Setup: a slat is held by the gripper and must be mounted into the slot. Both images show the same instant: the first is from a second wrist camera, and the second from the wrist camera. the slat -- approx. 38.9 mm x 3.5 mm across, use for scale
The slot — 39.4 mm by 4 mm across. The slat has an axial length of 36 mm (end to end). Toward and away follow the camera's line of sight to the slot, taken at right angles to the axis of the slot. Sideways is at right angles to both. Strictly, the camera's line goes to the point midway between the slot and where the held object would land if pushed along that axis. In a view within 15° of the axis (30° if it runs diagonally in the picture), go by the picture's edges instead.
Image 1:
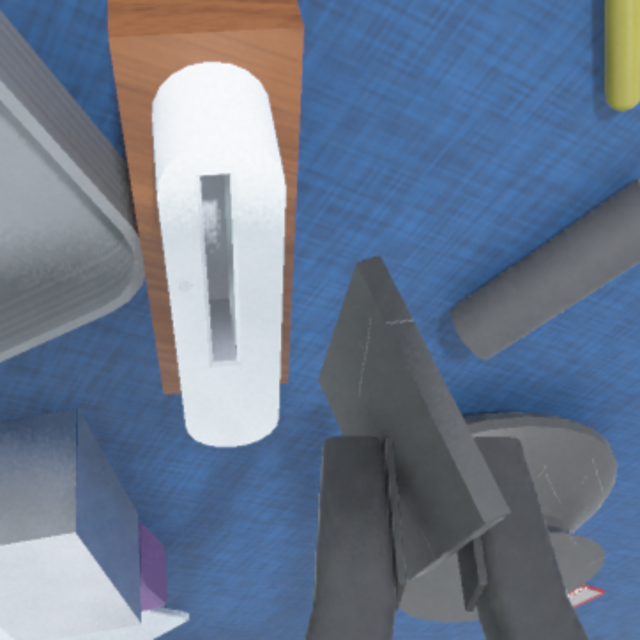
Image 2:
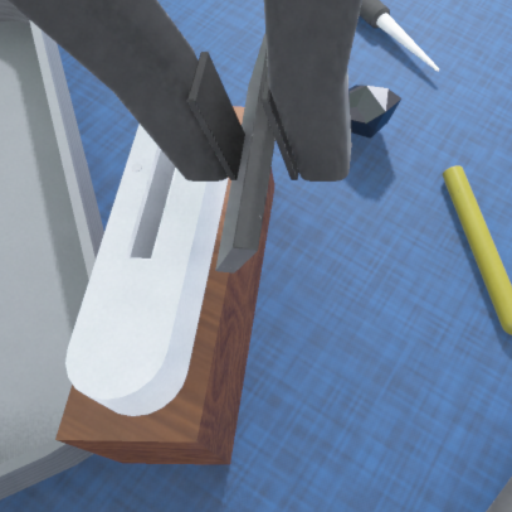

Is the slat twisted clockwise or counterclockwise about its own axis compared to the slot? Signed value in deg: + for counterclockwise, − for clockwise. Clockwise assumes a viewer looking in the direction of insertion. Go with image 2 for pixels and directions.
0
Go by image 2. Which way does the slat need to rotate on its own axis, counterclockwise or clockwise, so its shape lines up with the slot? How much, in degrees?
0 deg
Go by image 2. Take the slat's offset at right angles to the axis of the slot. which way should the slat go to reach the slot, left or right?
left
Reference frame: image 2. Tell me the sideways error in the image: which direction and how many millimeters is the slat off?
Right, 14 mm
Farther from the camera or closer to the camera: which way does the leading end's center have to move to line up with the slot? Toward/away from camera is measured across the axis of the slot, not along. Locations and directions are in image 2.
farther
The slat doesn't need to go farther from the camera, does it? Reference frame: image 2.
Yes, it does.
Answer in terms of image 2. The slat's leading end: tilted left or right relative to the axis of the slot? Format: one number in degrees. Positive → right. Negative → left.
-7
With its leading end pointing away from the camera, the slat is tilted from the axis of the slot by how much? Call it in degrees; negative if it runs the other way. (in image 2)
20
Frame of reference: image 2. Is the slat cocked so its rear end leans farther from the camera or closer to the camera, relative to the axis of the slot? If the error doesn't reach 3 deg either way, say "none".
closer
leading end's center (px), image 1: [344, 324]
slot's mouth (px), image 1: [221, 282]
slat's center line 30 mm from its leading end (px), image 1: [431, 508]
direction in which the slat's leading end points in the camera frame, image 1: [-0.38, -0.87, 0.32]
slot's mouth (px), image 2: [163, 169]
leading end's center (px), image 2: [241, 174]
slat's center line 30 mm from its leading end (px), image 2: [261, 131]
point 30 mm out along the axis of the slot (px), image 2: [121, 80]
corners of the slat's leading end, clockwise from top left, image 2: [248, 84], [265, 88], [234, 273], [215, 271]
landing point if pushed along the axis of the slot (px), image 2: [246, 191]
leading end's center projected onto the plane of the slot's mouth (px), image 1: [336, 290]
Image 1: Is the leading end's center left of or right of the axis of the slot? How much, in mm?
right, 17 mm
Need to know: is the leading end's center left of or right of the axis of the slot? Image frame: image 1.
right
